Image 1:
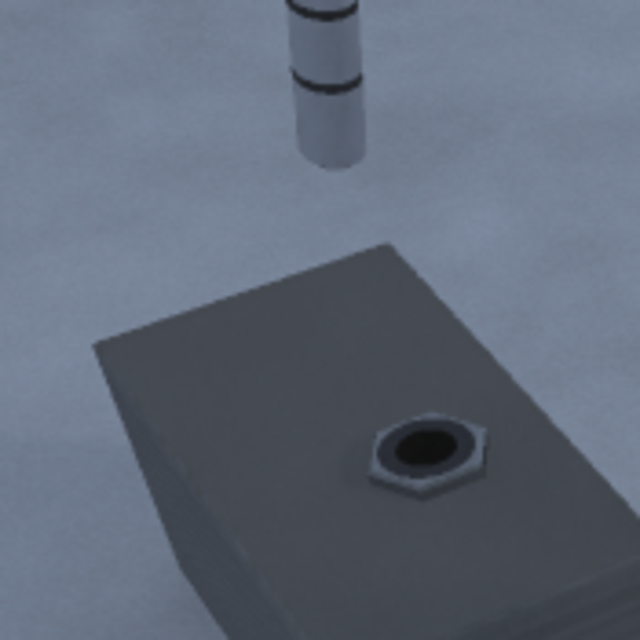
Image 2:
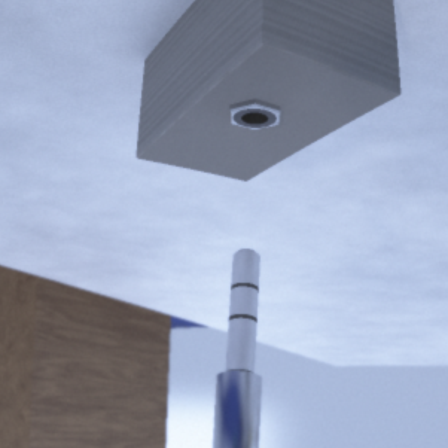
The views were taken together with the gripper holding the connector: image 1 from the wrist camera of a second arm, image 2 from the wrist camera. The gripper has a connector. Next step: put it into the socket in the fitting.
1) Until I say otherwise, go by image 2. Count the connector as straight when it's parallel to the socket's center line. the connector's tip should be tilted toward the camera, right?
yes

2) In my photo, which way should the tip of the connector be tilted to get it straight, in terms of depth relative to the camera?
Toward the camera

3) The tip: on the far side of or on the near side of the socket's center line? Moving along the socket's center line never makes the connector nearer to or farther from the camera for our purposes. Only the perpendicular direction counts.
far side

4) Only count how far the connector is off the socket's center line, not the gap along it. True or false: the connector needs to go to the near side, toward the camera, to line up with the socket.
True

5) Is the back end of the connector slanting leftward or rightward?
It slants leftward.

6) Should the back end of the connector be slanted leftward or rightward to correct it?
It should be slanted rightward.
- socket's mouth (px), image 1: (426, 448)
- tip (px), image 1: (333, 156)
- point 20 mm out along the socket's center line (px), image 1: (384, 289)
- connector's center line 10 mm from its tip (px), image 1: (326, 64)
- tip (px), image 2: (246, 252)
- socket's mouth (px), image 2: (254, 118)
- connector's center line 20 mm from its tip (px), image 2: (242, 333)
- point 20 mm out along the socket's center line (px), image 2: (252, 194)
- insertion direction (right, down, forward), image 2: [0.03, -1.00, 0.05]
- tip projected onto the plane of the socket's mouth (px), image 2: (250, 123)
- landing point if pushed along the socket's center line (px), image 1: (408, 435)

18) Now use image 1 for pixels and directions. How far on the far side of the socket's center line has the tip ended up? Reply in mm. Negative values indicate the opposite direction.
3

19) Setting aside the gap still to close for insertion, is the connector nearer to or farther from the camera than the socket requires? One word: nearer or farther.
farther
